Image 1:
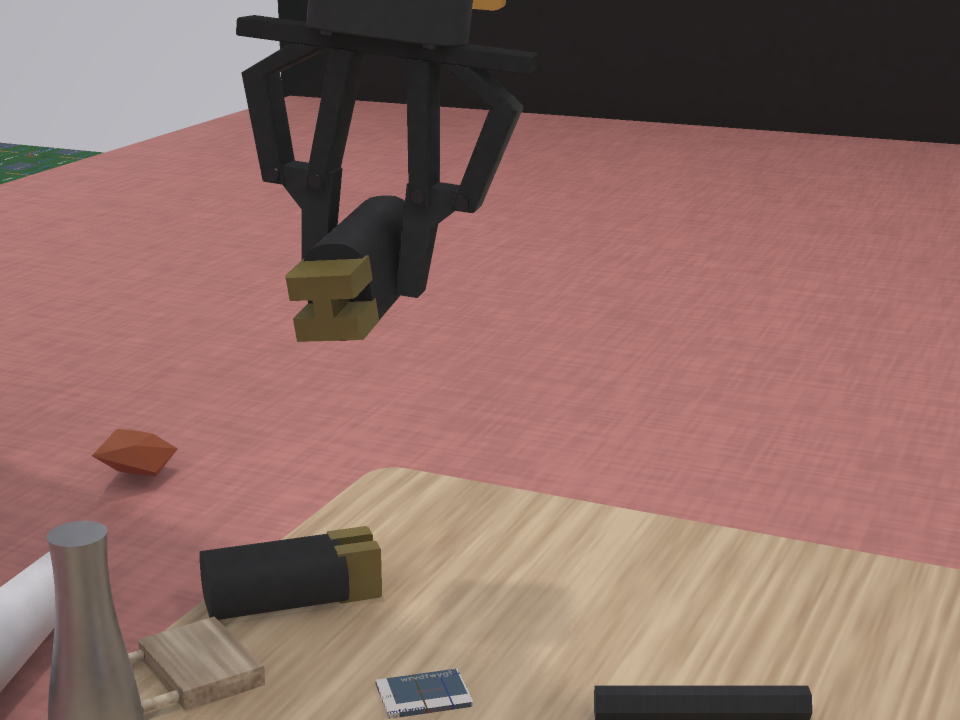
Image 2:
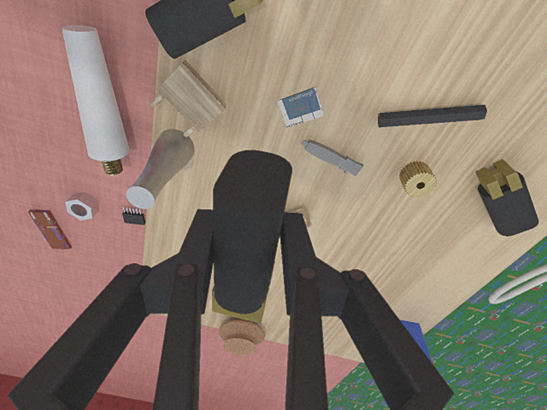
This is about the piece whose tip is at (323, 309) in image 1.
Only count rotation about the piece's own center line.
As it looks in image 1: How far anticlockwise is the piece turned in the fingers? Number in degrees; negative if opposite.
13
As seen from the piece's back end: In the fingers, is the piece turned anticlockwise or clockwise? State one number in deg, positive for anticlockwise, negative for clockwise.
-13
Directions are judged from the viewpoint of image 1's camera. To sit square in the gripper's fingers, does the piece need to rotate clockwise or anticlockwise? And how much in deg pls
13 degrees clockwise
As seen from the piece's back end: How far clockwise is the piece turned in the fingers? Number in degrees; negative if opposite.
13
